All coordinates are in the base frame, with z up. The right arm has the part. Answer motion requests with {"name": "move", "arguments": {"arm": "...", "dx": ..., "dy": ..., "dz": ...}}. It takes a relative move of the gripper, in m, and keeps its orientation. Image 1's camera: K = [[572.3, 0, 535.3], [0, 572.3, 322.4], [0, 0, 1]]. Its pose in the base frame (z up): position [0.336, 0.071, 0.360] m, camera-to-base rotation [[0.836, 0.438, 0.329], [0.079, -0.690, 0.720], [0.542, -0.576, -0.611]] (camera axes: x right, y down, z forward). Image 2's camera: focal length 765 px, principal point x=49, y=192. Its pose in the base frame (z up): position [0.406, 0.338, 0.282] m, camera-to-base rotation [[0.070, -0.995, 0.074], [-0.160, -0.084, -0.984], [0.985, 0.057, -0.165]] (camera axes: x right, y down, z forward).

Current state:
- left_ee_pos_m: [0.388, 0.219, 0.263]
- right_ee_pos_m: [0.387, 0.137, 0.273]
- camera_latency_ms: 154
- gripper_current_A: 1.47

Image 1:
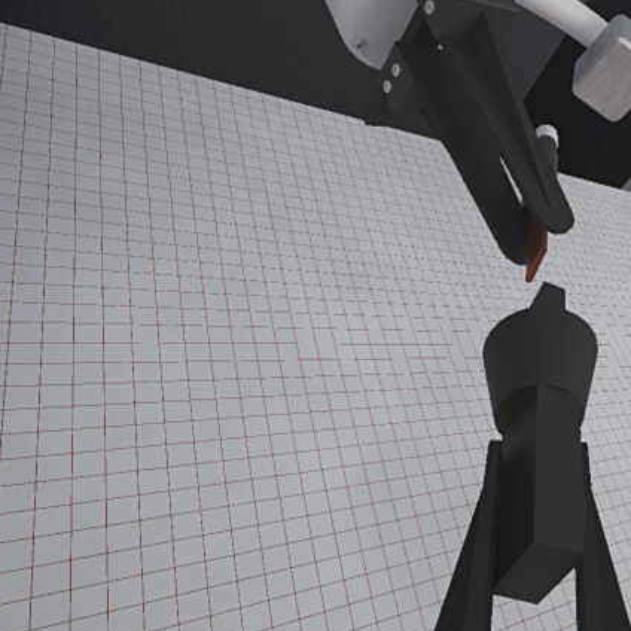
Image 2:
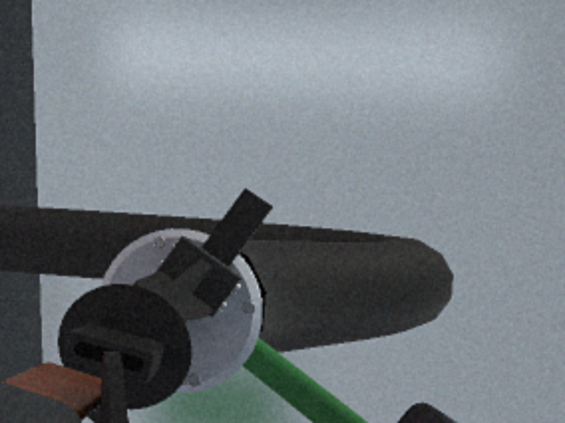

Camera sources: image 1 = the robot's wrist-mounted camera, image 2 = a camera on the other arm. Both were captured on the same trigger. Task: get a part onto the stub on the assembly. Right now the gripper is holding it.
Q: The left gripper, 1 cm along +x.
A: {"name": "move", "arguments": {"arm": "left", "dx": 0.010, "dy": 0.000, "dz": 0.000}}
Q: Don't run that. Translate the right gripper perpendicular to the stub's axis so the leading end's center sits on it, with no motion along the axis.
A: {"name": "move", "arguments": {"arm": "right", "dx": -0.001, "dy": 0.000, "dz": -0.001}}
